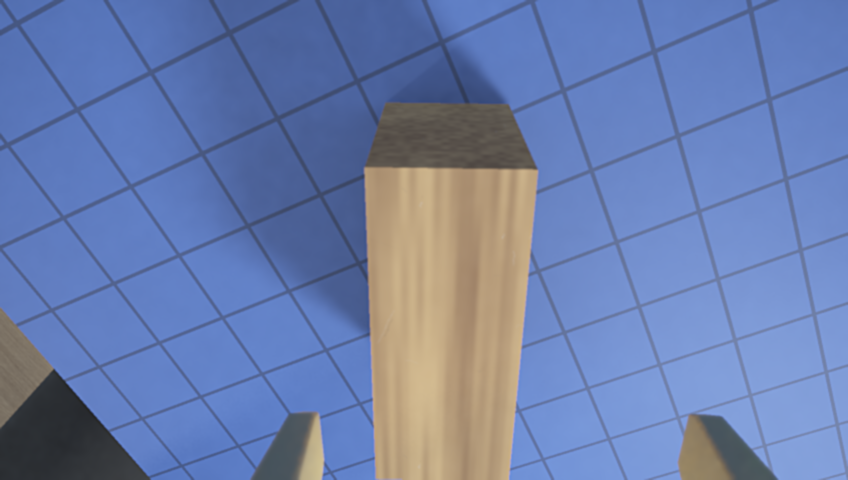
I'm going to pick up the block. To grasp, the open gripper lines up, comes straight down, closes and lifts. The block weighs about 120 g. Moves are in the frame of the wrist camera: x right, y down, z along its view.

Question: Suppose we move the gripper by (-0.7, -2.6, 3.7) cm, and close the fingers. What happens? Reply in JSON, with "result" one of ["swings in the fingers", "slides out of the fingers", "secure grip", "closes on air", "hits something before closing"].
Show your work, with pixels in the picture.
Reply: Open fingertips: (319, 263) and (579, 264)
Their height above the table: 6.5 cm
Way in: clear.
Between the pads: nothing. They close 0.6 cm short of it.
Answer: {"result": "closes on air"}

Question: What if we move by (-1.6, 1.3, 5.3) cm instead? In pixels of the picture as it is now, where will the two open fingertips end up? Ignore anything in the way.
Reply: (293, 419) and (524, 420)

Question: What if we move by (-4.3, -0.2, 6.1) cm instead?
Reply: (195, 352) and (413, 353)

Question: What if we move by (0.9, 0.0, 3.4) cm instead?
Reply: (388, 387) and (655, 388)

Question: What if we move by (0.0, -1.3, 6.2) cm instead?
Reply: (360, 308) and (579, 309)
